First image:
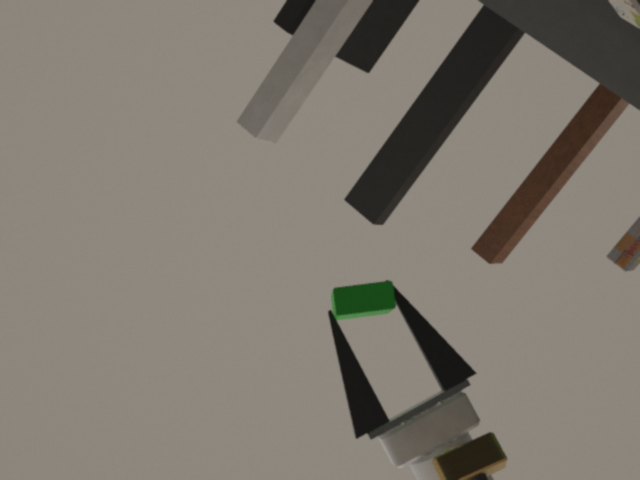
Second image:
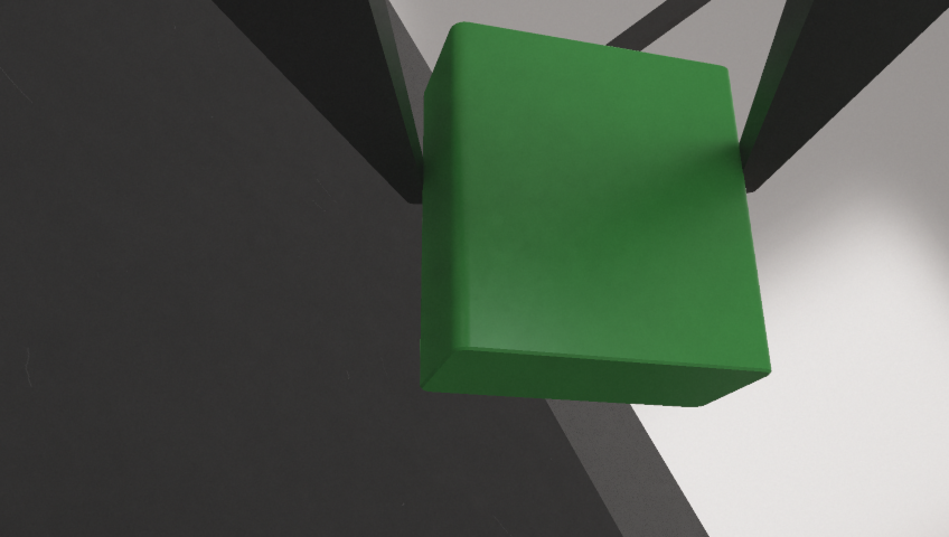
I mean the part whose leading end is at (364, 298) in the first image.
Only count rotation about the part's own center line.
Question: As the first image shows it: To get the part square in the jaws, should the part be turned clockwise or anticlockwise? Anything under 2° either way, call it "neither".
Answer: Anticlockwise
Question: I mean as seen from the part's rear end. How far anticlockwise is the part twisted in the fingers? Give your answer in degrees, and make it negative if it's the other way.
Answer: 20
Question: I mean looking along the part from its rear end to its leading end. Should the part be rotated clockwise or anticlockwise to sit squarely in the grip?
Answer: Clockwise
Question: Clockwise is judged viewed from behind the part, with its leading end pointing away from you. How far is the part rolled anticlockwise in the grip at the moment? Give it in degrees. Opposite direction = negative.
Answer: 20
